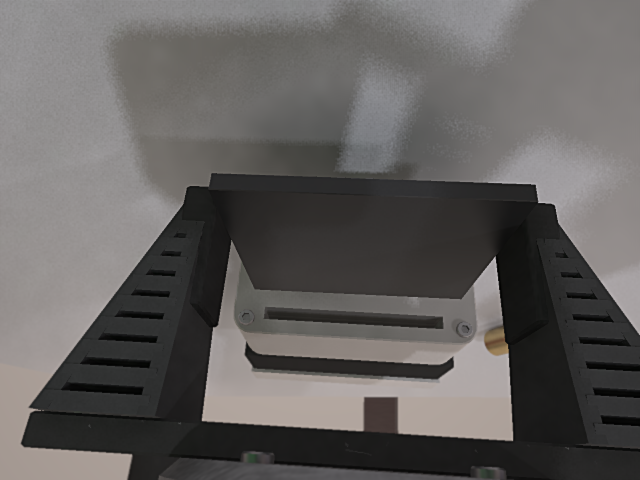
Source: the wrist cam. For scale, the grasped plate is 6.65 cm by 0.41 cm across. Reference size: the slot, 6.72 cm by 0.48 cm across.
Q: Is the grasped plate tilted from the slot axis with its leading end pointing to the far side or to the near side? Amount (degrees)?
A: 0.7° to the far side

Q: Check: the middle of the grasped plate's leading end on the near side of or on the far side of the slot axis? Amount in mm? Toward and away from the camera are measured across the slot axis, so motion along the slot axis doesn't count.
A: 1.7 mm to the far side
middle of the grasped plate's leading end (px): (357, 288)
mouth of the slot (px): (353, 317)
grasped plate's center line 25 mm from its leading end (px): (361, 258)
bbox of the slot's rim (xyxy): [263, 306, 443, 329]
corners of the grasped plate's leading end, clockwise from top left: (256, 277), (460, 287), (461, 299), (254, 289)
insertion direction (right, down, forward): [0.00, 0.43, 0.90]
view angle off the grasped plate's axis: 19.6°
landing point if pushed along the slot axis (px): (352, 312)
